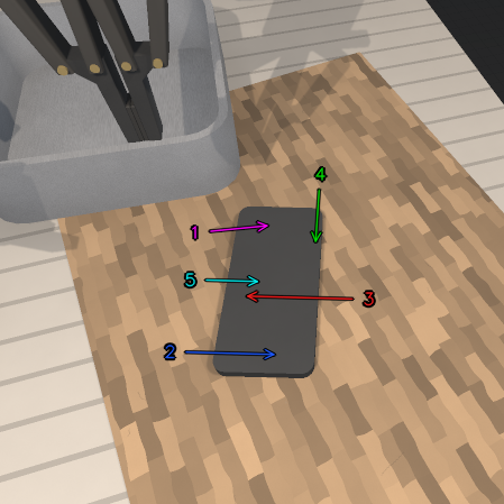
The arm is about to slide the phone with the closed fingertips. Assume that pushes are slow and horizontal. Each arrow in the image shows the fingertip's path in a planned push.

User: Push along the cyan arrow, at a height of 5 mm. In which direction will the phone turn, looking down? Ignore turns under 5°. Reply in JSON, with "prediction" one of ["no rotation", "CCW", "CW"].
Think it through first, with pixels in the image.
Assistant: The push goes from (205, 280) to (257, 281).
In the image, it goes mostly right.
The center of mass is at (273, 283).
The push's line passes through the center of mass.
Pushing right, through the center of mass, slides it with almost no turn.
Answer: {"prediction": "no rotation"}
